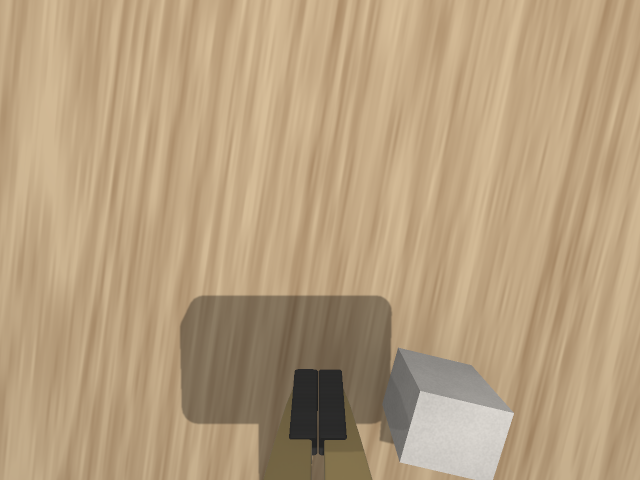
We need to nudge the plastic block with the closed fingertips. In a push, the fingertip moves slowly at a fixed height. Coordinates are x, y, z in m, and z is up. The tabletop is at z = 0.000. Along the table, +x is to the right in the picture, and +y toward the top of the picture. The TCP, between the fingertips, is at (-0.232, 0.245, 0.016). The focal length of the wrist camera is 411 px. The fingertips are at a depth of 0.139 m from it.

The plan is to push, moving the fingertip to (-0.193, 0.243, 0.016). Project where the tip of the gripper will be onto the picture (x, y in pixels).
(434, 383)

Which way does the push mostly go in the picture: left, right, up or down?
right

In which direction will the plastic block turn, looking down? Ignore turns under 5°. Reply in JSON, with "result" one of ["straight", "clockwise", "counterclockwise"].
{"result": "clockwise"}
